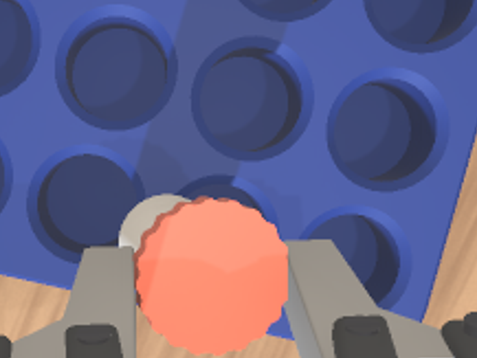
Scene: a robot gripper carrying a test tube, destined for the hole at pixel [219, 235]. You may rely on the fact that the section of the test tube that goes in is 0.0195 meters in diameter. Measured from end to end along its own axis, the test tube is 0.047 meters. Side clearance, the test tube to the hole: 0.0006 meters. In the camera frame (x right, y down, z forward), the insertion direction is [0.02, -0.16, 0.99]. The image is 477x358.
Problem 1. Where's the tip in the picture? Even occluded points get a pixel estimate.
[165, 242]

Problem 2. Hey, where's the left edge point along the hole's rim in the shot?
[169, 235]

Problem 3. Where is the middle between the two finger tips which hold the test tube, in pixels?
[207, 271]

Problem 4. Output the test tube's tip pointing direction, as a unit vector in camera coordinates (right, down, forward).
[-0.12, -0.18, 0.98]

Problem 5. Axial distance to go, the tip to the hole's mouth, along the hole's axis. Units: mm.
Unclear from nearly end-on: roughly 0 to 11 mm. A side view would settle it.

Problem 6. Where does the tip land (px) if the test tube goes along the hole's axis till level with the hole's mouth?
[165, 241]

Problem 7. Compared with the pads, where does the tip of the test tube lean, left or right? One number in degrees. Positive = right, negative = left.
-8

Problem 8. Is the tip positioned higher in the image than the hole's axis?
no

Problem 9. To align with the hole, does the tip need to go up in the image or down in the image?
up
